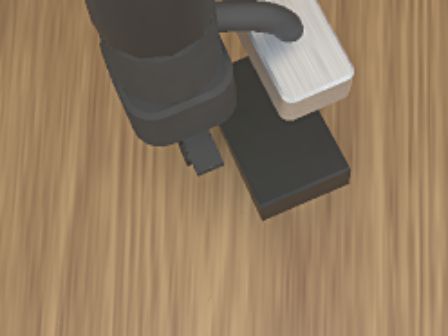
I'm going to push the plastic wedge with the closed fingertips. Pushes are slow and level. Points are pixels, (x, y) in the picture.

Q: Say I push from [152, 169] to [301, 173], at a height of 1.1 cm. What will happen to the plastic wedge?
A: It slides, and turns counterclockwise by about 30° (seen from above).
